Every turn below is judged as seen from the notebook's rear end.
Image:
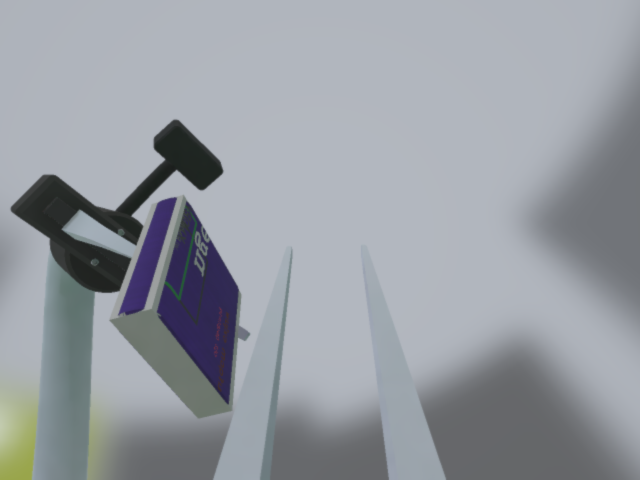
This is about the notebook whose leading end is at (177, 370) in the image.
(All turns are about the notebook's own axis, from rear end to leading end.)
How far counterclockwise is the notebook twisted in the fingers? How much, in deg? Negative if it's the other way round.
18.7
